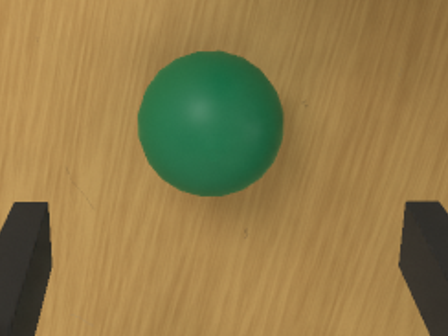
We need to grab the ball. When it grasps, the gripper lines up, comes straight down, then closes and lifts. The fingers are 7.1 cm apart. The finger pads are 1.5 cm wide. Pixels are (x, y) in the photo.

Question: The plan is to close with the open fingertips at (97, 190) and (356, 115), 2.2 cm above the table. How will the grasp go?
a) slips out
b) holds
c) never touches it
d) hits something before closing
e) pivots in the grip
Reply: b
